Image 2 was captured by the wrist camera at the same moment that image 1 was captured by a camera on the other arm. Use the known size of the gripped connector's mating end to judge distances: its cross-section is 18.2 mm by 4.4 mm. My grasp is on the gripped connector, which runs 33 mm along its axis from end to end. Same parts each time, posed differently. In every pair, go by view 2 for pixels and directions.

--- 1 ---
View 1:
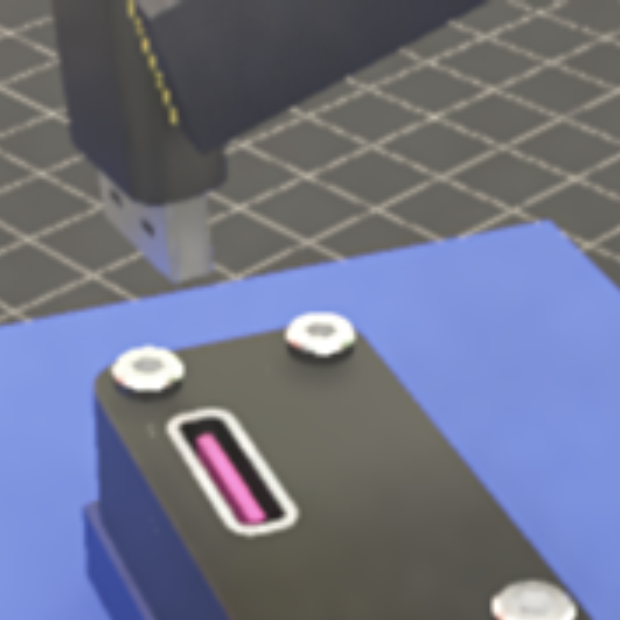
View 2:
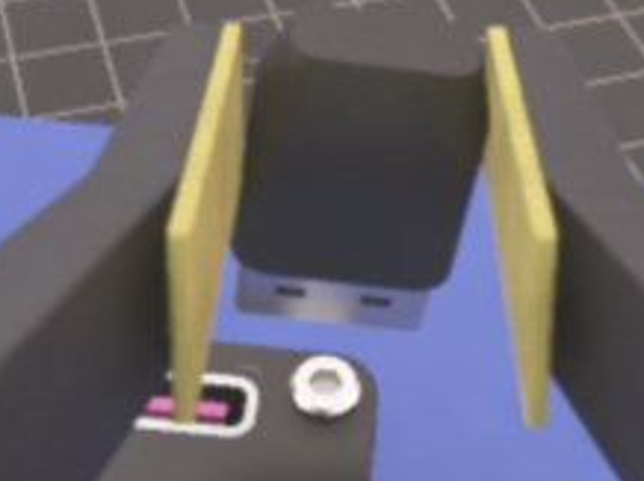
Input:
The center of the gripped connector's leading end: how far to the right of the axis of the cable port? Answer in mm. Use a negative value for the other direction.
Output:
16.6

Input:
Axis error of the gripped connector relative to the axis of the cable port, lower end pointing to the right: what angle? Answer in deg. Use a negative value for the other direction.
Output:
-5.2
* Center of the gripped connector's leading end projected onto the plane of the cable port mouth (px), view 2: (318, 404)

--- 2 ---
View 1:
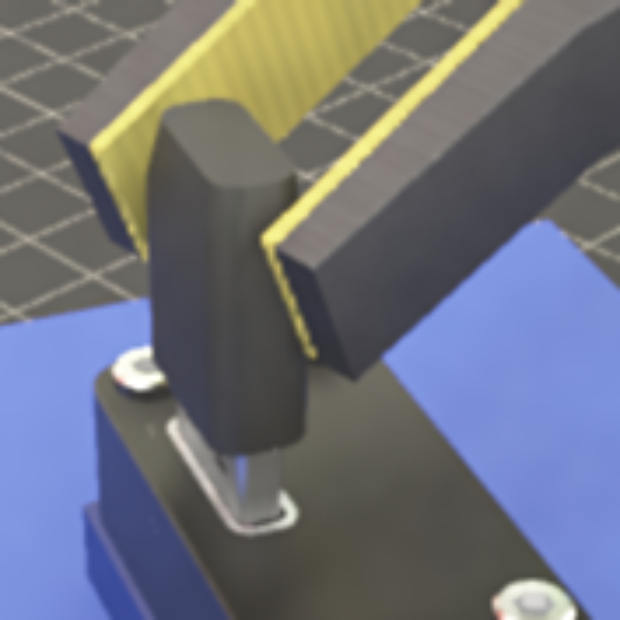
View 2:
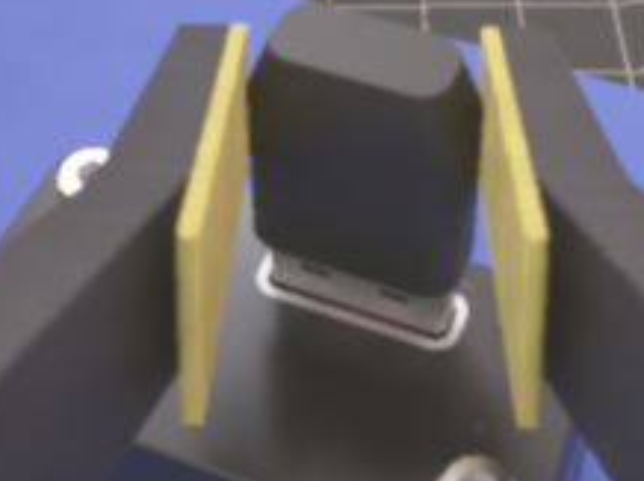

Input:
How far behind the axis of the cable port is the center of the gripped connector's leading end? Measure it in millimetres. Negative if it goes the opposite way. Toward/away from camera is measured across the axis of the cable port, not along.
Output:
0.3

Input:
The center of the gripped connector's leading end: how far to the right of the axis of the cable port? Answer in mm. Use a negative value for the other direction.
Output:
0.1

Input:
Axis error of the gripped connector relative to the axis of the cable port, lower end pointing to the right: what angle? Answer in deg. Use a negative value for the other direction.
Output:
-0.2
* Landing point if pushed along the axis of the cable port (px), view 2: (362, 291)

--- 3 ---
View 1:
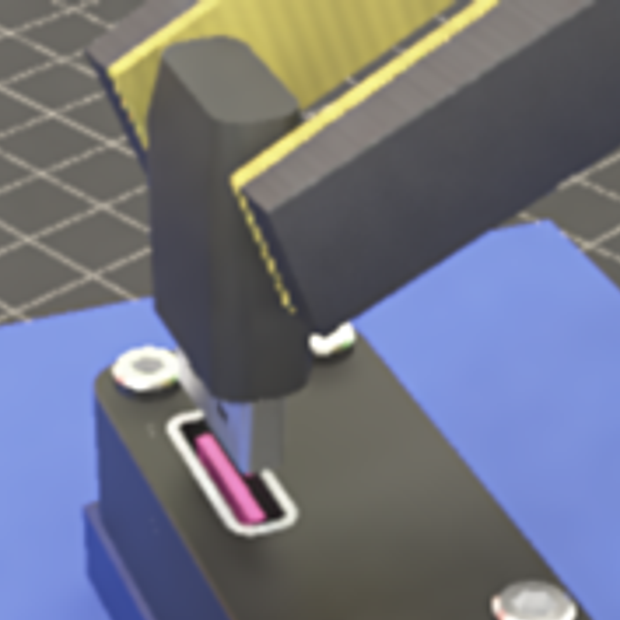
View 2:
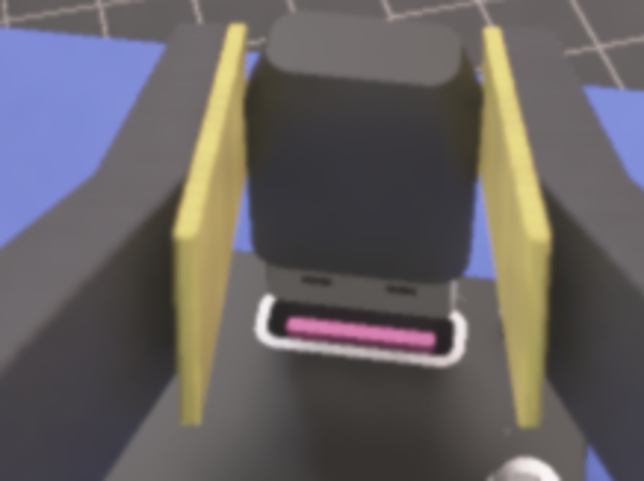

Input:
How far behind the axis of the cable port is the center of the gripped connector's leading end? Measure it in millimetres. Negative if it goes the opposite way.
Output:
0.1

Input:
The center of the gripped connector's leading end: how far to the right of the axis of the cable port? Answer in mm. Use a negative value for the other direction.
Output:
0.1

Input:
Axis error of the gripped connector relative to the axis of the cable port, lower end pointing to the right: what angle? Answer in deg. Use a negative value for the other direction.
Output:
0.1
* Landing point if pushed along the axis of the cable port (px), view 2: (361, 326)
